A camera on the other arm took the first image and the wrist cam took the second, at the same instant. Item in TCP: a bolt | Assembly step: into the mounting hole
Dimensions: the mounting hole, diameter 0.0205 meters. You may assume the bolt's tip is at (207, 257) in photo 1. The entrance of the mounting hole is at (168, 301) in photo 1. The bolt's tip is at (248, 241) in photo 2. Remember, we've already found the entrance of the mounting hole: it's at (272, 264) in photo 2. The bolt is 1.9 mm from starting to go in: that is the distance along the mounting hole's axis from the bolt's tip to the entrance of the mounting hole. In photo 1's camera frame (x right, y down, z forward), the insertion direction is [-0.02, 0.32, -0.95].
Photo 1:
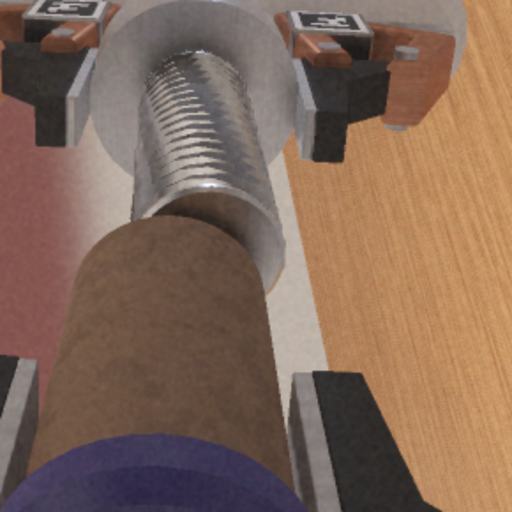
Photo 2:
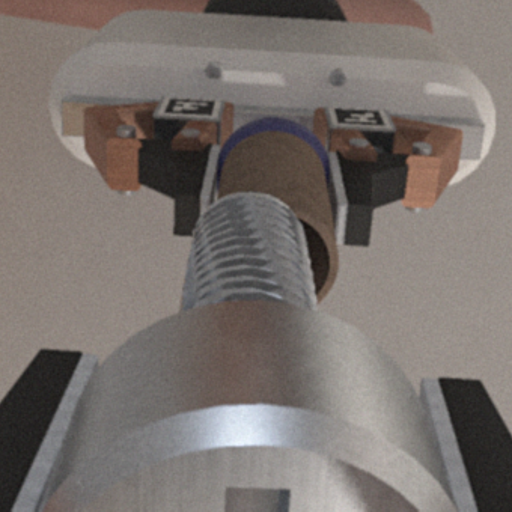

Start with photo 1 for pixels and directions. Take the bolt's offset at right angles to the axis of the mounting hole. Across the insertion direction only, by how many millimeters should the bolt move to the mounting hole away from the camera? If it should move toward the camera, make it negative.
+5 mm
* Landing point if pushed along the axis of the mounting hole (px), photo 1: (208, 265)
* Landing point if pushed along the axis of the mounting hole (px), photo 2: (248, 236)

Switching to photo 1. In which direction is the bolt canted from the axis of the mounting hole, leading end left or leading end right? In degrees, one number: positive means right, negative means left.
2

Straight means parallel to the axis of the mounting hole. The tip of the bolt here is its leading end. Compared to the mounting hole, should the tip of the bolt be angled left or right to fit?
Left.
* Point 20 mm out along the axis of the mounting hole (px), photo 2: (272, 330)
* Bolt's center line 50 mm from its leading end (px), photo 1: (194, 107)

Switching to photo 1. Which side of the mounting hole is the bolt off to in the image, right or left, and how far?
Right, 5 mm

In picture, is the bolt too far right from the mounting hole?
Yes

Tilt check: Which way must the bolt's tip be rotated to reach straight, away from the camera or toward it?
The tip must be rotated 3° toward the camera.
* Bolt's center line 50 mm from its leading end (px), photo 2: (248, 442)
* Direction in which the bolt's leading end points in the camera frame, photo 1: [0.01, 0.36, -0.93]
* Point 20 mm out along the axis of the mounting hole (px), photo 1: (171, 226)

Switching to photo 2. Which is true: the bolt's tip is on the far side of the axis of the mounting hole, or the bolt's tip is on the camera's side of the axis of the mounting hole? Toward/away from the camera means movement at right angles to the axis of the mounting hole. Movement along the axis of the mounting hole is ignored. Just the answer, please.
Camera's side
